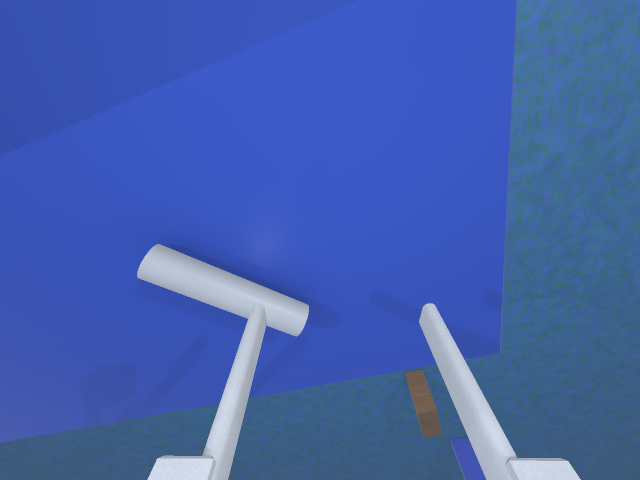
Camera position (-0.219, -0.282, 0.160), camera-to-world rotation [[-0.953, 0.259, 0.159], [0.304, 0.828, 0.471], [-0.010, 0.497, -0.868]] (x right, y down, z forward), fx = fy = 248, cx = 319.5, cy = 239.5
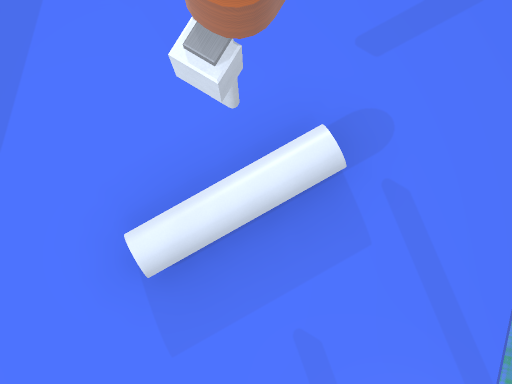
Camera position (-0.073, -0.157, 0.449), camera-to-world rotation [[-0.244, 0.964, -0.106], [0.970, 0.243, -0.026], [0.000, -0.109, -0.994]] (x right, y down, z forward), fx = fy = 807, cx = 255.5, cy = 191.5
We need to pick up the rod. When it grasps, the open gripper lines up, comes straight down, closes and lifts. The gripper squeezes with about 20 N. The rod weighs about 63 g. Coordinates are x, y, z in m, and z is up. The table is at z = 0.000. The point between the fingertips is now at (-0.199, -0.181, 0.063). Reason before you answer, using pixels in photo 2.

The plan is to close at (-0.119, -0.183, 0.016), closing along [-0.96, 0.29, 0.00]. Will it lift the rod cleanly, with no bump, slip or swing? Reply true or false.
Open fingertips: (190, 252) and (270, 120)
Their height above the table: 0.016 m
Way in: a finger hits the rod at (175, 247).
Answer: false
